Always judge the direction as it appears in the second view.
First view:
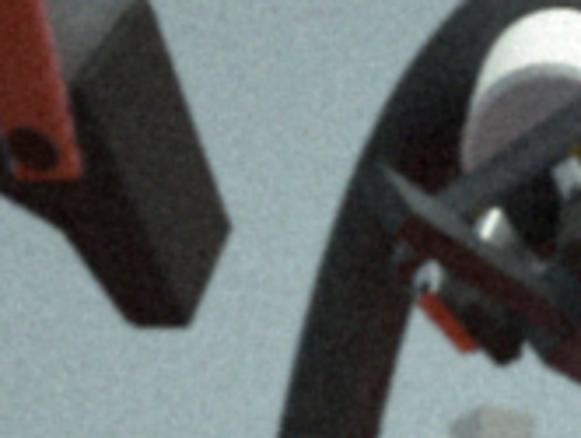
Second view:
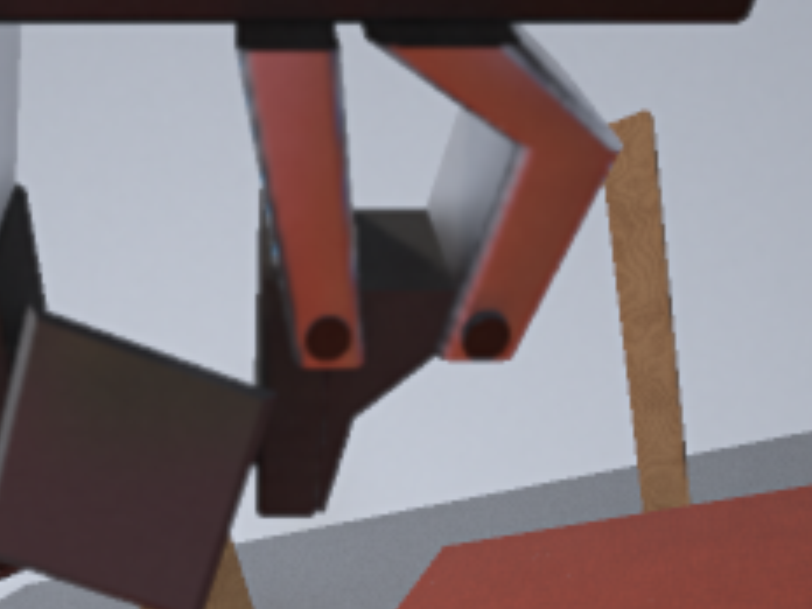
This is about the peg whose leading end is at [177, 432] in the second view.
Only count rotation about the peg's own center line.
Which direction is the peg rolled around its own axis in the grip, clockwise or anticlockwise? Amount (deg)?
Clockwise, 19°

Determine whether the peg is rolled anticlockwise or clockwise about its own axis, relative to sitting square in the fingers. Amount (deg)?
Clockwise, 19°

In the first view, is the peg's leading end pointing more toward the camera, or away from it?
Toward
